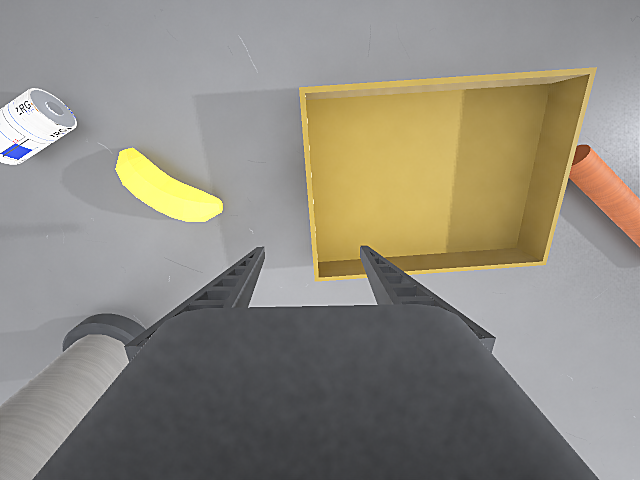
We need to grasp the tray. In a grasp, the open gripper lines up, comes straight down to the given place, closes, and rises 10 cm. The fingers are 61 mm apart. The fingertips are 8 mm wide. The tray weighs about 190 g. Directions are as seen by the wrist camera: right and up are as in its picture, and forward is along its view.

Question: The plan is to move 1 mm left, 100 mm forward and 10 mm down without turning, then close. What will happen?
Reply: It's held firmly, and lifts cleanly.

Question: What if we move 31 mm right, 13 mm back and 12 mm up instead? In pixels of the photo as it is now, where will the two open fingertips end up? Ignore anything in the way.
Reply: (313, 233) and (415, 232)

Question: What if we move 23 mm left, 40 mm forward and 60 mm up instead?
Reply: (246, 173) and (323, 173)

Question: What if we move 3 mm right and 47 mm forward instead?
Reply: (280, 249) and (354, 248)

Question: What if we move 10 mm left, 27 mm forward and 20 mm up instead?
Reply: (259, 223) and (341, 222)
